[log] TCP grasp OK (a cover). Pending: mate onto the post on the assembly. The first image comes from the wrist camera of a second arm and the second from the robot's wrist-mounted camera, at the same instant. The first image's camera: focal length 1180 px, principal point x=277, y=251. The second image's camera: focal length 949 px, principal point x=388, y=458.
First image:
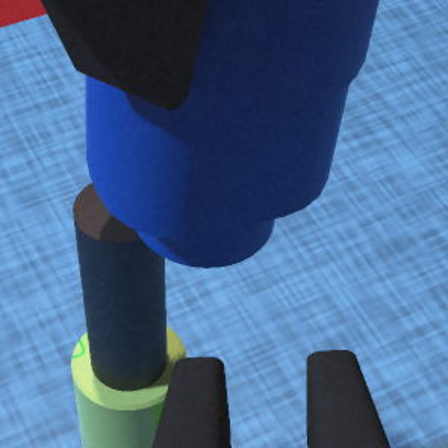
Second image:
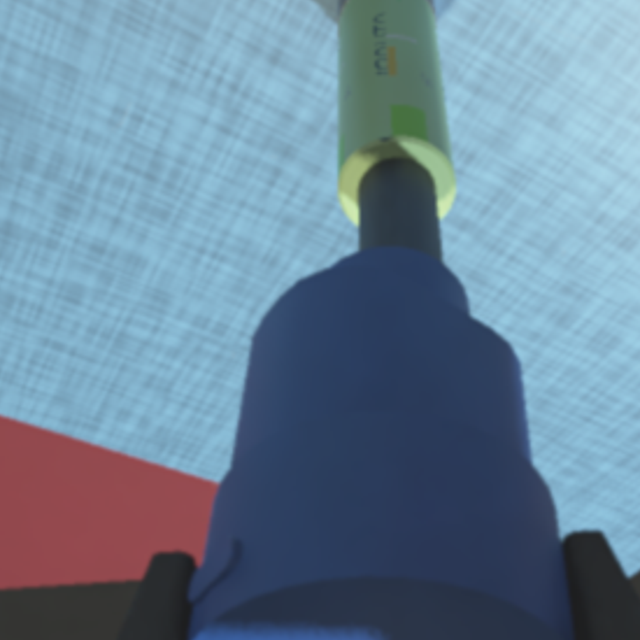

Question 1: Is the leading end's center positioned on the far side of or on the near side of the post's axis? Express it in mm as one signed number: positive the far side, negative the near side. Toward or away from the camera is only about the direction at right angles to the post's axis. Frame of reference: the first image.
-5.3
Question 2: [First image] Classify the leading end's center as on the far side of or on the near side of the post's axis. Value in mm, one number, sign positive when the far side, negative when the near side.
-5.3
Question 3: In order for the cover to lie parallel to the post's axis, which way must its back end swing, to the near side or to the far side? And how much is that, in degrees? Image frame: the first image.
near side, 0.5°
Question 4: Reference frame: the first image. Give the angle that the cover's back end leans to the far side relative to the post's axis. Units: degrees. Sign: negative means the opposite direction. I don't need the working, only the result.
0.5
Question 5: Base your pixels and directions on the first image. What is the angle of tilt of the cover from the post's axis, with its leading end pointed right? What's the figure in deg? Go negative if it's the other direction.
-3.8
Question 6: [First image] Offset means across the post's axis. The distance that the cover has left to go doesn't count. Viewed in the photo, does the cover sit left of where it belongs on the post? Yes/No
No
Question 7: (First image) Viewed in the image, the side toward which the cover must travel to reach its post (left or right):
Left
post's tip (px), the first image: x=118, y=208
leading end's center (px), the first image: x=203, y=213
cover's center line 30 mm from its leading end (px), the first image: x=221, y=46
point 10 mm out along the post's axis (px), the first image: x=114, y=160
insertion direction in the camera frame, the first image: [-0.06, 0.63, 0.78]
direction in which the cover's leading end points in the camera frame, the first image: [-0.12, 0.64, 0.76]
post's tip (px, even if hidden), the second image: x=407, y=360
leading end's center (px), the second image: x=389, y=312
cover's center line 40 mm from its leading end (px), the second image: x=383, y=582
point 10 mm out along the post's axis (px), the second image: x=410, y=414
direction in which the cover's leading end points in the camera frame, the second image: [0.01, -0.74, 0.67]
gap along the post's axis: 4.5 mm
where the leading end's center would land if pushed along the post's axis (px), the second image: x=388, y=288
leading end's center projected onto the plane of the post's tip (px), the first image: x=203, y=234
